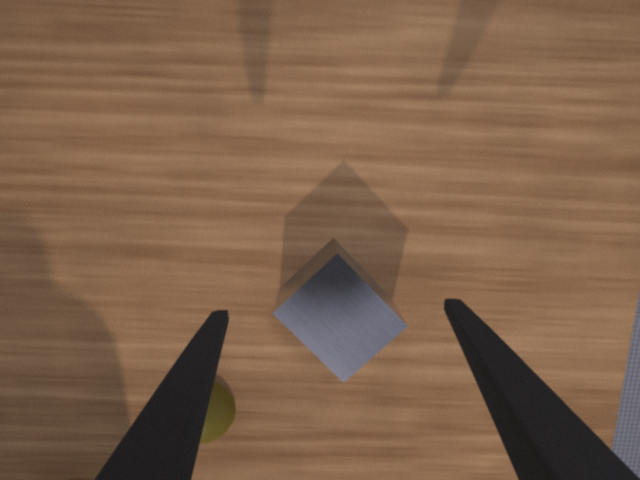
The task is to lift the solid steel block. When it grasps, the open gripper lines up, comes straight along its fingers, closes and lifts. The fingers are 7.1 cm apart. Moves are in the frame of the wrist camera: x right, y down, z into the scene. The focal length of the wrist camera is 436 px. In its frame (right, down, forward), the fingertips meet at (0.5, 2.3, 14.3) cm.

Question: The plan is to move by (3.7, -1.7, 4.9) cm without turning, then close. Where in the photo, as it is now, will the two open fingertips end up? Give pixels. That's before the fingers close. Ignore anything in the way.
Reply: (336, 256) and (497, 248)

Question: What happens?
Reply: A finger hits the solid steel block on the way in.

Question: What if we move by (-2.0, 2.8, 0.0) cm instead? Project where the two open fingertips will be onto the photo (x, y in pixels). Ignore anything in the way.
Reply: (168, 400) and (383, 389)

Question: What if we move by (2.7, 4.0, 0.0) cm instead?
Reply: (309, 436) and (525, 425)

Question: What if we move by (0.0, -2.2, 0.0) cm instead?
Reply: (228, 247) and (444, 236)

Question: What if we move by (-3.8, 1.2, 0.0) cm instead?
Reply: (111, 350) and (327, 339)

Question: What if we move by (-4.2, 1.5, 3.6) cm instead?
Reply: (144, 335) and (316, 326)

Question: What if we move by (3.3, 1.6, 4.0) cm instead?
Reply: (326, 337) and (495, 329)
